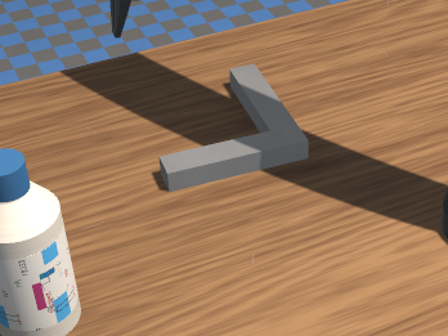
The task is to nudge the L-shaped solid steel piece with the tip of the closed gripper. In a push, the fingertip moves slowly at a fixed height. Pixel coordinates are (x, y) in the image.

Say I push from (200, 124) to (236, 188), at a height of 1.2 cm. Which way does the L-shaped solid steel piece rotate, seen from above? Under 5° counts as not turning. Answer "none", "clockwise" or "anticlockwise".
anticlockwise
